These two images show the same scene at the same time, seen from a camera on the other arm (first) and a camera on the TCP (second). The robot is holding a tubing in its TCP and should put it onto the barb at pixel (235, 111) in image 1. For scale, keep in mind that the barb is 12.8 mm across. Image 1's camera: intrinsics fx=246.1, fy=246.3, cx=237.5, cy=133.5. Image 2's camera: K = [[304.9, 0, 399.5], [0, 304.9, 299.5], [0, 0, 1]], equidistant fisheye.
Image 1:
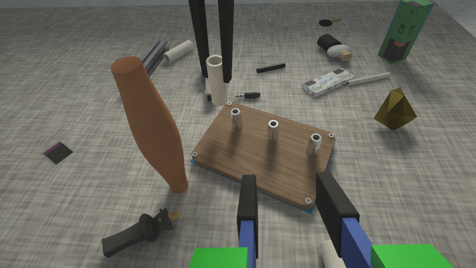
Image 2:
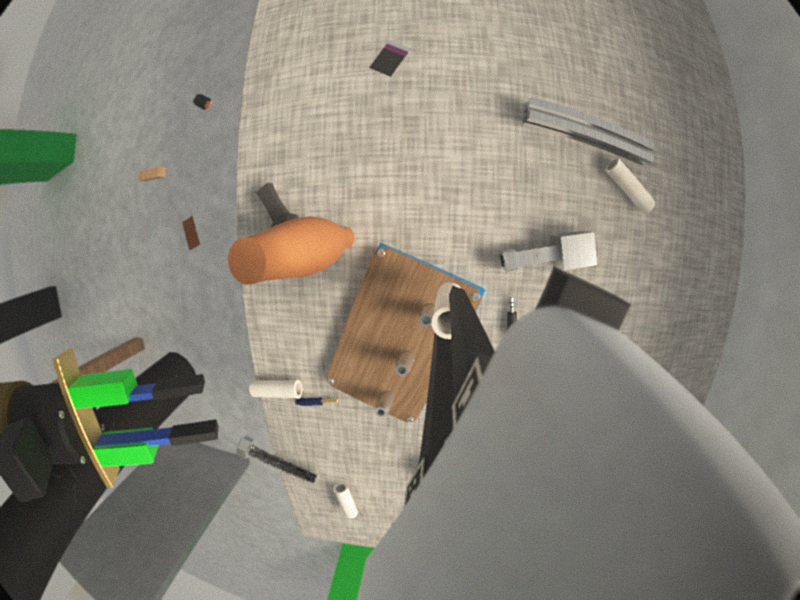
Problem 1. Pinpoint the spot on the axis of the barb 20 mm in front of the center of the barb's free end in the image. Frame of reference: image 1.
[233, 98]
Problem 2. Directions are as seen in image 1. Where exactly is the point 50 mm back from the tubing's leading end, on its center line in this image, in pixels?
[215, 64]
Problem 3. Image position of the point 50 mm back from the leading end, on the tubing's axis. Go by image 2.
[449, 319]
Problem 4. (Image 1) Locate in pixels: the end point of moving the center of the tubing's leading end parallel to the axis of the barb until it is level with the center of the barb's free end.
[219, 101]
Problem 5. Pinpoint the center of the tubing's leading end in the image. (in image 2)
[450, 295]
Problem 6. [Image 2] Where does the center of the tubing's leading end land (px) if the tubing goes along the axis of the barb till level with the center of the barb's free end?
[450, 294]
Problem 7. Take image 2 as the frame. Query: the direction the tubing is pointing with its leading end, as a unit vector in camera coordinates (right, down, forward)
[0.17, -0.28, 0.94]
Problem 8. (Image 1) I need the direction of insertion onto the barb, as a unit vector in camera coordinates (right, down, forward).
[0.09, 0.59, 0.80]
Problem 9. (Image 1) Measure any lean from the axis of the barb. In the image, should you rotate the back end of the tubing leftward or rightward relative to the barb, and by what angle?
Leftward, 4.2°
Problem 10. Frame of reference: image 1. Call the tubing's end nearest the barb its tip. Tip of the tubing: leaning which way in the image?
Left
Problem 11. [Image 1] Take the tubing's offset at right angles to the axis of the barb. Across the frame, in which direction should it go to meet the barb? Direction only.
right
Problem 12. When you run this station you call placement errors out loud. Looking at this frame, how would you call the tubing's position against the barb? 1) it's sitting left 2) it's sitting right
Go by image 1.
1
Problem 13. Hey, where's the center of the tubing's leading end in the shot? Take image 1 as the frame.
[219, 100]
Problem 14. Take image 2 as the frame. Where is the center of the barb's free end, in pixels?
[426, 320]
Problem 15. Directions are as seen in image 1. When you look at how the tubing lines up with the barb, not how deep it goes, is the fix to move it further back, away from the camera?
No
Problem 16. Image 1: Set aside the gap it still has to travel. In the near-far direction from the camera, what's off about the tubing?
It's too far from the camera.
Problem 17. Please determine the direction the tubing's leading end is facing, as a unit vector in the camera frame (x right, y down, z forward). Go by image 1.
[0.02, 0.60, 0.80]
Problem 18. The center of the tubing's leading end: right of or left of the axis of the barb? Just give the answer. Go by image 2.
Right
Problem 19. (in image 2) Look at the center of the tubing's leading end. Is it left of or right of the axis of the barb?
Right
